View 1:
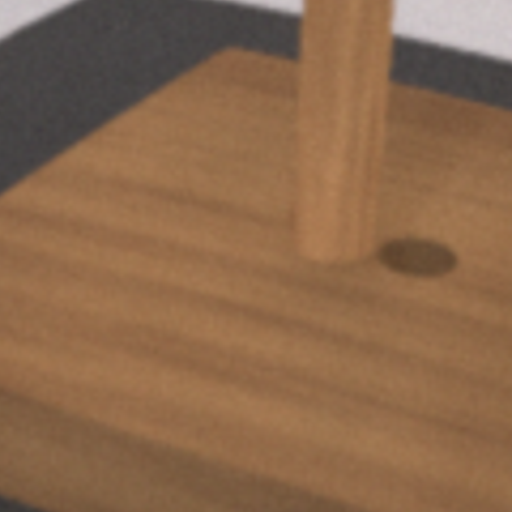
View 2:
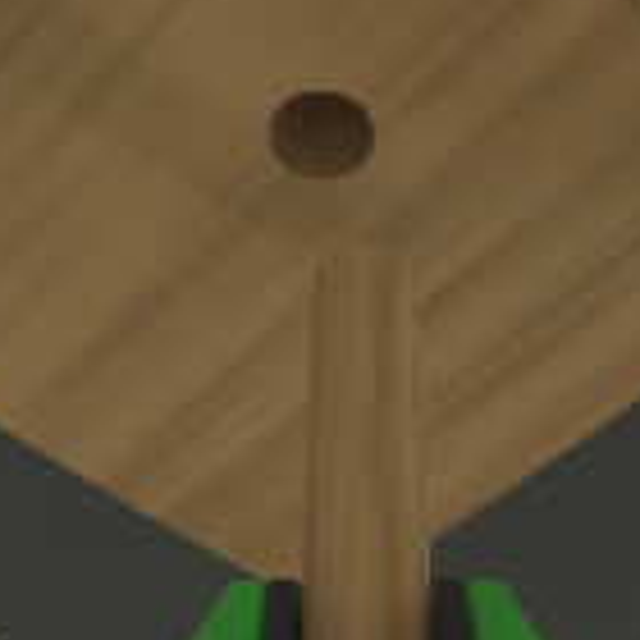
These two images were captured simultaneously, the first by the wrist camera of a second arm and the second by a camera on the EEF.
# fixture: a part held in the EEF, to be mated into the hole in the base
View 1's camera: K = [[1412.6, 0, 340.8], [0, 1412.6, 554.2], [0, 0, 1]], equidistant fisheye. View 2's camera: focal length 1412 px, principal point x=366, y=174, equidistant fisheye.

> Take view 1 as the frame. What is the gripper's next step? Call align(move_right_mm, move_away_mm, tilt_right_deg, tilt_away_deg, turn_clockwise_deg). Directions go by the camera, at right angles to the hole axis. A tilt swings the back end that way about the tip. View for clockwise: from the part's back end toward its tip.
align(10.2, 8.6, 0, 0, 0)
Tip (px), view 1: x=331, y=242
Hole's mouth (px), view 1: x=417, y=256
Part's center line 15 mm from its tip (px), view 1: x=340, y=121
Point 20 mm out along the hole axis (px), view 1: x=434, y=105
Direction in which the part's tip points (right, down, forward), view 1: [-0.07, 0.75, 0.66]
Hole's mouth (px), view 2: x=321, y=136
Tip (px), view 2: x=366, y=282
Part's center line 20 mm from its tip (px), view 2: x=366, y=438
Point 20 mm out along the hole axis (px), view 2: x=314, y=277
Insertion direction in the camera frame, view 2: [0.00, -0.58, 0.81]
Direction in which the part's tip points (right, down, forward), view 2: [0.00, -0.58, 0.81]
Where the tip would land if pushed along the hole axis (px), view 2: x=366, y=245
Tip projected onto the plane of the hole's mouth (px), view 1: x=328, y=284
